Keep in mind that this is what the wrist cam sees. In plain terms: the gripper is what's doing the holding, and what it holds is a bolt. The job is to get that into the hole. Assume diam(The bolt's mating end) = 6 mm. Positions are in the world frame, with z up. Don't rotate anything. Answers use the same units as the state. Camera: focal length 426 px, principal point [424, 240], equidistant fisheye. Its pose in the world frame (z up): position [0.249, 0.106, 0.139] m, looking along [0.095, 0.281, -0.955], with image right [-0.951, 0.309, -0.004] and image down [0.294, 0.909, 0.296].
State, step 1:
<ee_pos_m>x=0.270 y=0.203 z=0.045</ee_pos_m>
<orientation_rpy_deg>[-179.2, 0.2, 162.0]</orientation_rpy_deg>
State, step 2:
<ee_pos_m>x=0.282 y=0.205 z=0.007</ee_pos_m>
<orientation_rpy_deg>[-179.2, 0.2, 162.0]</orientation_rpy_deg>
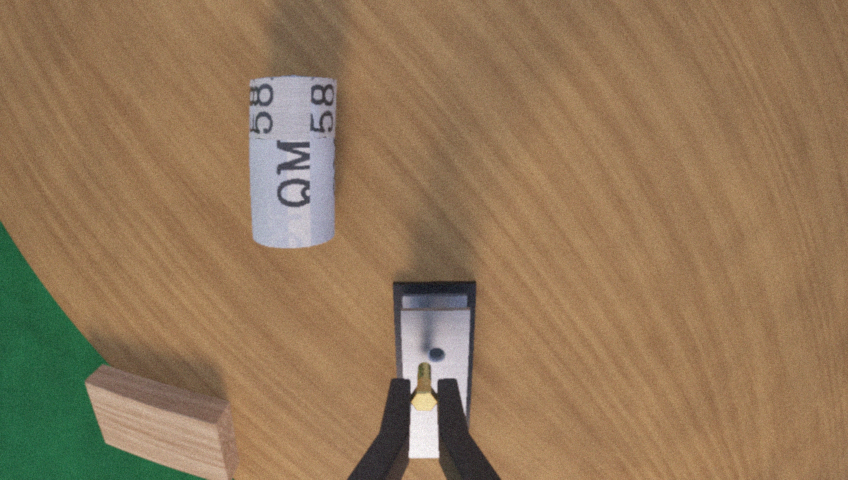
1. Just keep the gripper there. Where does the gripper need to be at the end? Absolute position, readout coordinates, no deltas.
x=0.282 y=0.205 z=0.007
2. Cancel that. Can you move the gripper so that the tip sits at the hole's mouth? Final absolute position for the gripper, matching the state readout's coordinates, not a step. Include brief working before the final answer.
Now at x=0.282 y=0.205 z=0.007
Move by x=-0.006 y=-0.002 z=-0.004
x: 0.282 - 0.006 = 0.276
y: 0.205 - 0.002 = 0.203
z: 0.007 - 0.004 = 0.003
=> x=0.276 y=0.203 z=0.003
